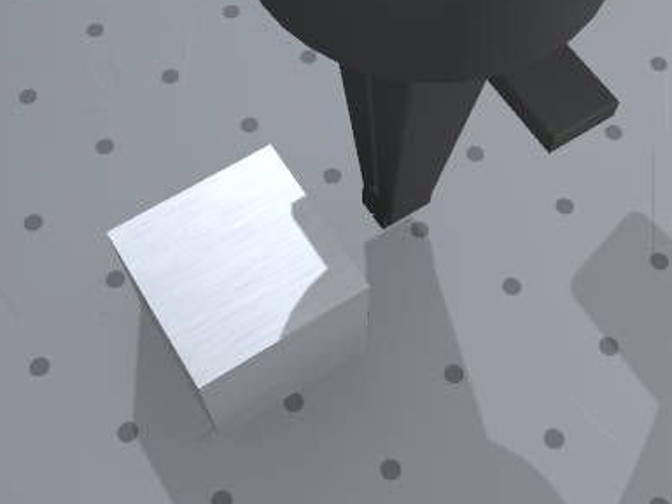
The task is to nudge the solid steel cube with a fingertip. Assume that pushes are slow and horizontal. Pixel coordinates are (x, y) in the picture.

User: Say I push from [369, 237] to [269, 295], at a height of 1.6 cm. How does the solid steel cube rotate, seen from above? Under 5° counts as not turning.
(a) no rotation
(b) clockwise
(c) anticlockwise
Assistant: a
